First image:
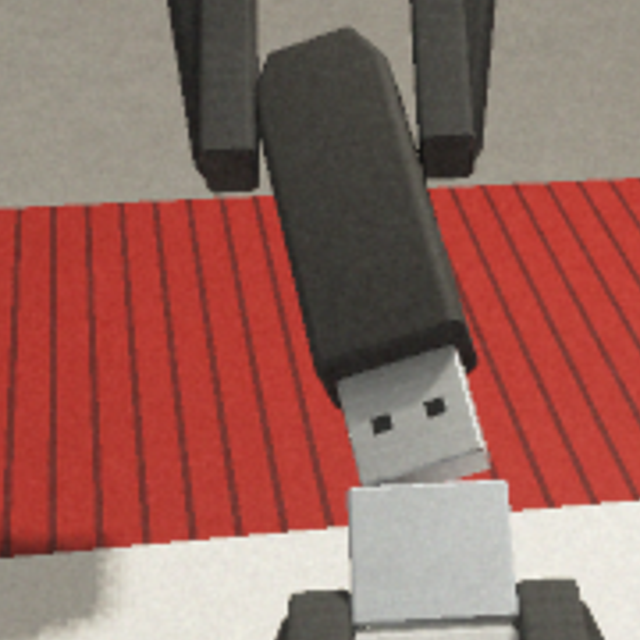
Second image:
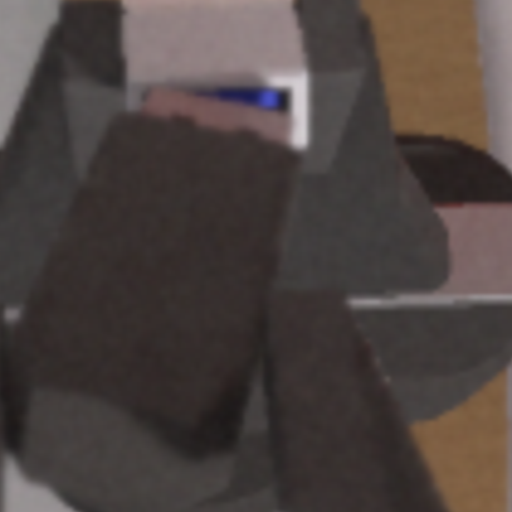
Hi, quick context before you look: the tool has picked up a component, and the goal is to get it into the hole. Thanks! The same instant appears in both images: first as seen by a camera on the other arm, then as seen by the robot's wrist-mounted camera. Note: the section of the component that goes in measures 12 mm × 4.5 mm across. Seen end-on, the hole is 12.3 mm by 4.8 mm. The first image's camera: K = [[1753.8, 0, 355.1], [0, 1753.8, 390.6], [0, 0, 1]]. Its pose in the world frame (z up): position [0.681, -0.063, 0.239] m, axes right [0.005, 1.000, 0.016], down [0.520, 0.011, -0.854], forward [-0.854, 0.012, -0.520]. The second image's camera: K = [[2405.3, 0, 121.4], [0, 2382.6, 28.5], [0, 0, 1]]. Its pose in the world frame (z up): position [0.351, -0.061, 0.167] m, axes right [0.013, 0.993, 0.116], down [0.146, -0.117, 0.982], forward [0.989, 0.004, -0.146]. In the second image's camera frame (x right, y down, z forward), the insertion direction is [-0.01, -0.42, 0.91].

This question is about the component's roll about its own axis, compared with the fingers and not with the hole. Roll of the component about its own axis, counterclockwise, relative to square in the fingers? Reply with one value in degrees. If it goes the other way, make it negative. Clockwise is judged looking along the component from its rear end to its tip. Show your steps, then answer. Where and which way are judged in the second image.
Across its tip, its midline runs from [147, 110] to [292, 140]
Square in the fingers, that would run from [146, 122] to [293, 127]
So it's rolled about 11° clockwise
=> -11

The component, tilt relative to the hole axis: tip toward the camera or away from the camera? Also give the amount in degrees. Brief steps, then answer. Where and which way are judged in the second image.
Tip at [219, 124]
50 mm back along its center line: [113, 428]
If it were straight, that would be at [259, 487]
The difference has a component of 64.4 px toward the camera
At about 13.35 px/mm, that's 64.4 / 13.35 = 4.8 mm
Its rear end leans asin(4.8 / 50) = 6° that way, so its tip points away from the camera
=> away, 6 deg

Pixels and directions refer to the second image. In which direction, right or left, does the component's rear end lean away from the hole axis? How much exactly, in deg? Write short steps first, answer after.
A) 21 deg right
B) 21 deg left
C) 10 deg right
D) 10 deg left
Tip at [219, 124]
50 mm back along its center line: [113, 428]
If it were straight, that would be at [259, 487]
The difference has a component of 138.3 px left
At about 16.16 px/mm, that's 138.3 / 16.16 = 8.6 mm
Its rear end leans asin(8.6 / 50) = 10° that way, so its tip points right
=> D

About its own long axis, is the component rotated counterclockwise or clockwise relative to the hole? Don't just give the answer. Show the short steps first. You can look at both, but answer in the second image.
Across its tip, its midline runs from [147, 110] to [292, 140]
Matched to the hole, that would run from [146, 121] to [293, 128]
So it's rolled about 10° clockwise
=> clockwise
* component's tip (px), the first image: [427, 477]
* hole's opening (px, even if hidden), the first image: [427, 496]
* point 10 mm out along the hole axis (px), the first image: [422, 400]
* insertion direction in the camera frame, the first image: [0.03, 0.90, -0.43]
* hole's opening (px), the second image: [217, 114]
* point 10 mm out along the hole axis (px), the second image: [224, 171]
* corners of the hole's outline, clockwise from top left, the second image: [141, 90], [293, 85], [293, 137], [143, 142]
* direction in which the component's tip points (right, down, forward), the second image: [0.17, -0.34, 0.92]
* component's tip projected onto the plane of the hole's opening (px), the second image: [218, 114]
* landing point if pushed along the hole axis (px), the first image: [428, 496]

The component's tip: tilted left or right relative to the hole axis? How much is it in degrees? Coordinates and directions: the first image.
right, 10 deg
